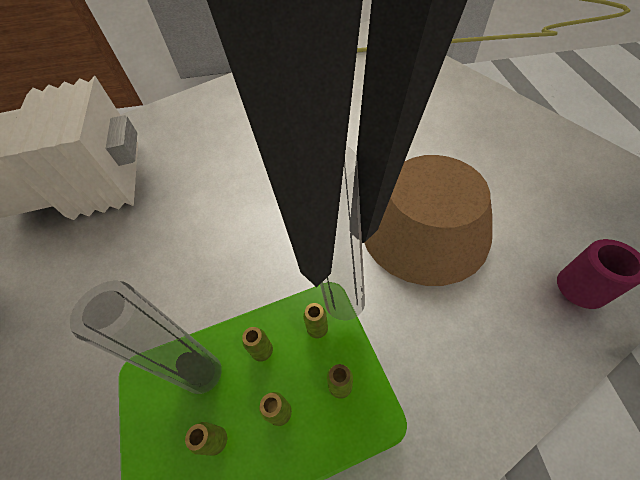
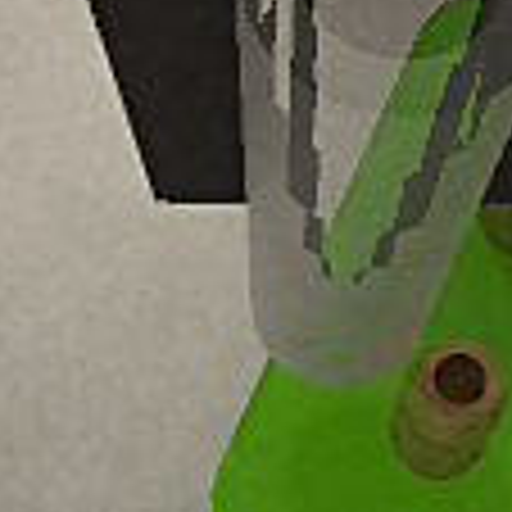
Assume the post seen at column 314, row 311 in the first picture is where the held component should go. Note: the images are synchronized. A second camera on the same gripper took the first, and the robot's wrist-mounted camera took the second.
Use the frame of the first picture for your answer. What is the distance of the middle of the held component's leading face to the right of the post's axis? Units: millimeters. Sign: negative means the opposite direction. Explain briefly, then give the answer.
Leading end at [345, 302], post at [314, 311]
Gap along the axis ≈ 1.1 mm
Pushed straight on, it lands at [345, 303]
Its miss has a component of 31.6 px right
Scale that way ≈ 3.52 px/mm
Offset = 31.6 / 3.52 = 9.0 mm
Final answer: 9.0
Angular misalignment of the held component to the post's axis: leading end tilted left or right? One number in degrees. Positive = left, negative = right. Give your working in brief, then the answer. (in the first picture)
Leading end at [345, 302]
20 mm back along its center line: [338, 261]
If it were straight, that would be at [345, 267]
The difference has a component of 5.4 px left
At about 4.27 px/mm, that's 5.4 / 4.27 = 1.3 mm
Its rear end leans asin(1.3 / 20) = 4° that way, so its leading end points right
Final answer: -4
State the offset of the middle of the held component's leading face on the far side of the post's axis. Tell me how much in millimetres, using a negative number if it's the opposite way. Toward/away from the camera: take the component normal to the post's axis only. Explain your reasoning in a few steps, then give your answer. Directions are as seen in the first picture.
The first picture: leading end at [345, 302], post at [314, 311]
The second picture: leading end at [338, 301], post at [460, 379]
Let g be the gap along the axis, d the offset away from the first picture's camera, and s the offset to the right in the first picture
s ≈ 9.0 mm
In the first picture it looks 0.8 mm out along the axis: 0.38 g + 0.92 d - 0.11 s = 0.8
In the second picture it looks 1.3 mm out along the axis: 0.32 g - 0.91 d + 0.26 s = 1.3
Solving: g = 1.0 mm, d = 1.5 mm
Final answer: 1.5
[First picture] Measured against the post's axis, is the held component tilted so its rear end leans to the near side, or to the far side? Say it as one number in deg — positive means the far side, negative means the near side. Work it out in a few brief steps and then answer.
If it were straight, the held component would be seen about 24° from end-on
It's seen about 29° from end-on
Its rear end leans 29 - 24 = 5° to the far side, so its leading end points to the near side
Final answer: 5
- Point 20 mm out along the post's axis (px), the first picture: [307, 278]
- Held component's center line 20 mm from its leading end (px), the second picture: [355, 211]
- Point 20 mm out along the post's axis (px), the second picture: [508, 265]
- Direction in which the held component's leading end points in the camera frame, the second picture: [0.00, 0.36, 0.93]
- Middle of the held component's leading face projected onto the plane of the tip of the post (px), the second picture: [337, 307]
